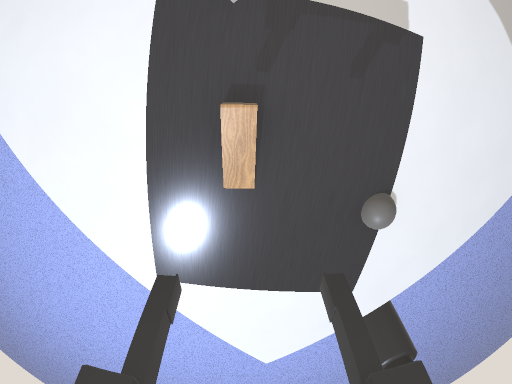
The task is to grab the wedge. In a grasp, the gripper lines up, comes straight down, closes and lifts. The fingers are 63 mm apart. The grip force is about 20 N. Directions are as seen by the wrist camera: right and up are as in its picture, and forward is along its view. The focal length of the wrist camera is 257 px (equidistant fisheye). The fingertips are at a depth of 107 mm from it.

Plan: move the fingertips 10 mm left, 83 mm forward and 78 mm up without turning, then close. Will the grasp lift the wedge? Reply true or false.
false
